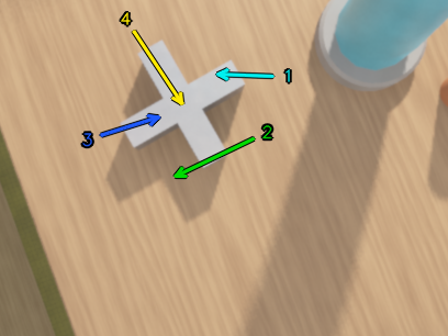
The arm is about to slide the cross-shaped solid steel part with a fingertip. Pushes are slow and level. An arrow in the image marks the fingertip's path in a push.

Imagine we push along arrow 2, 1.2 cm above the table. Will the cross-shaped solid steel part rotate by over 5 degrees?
Yes.
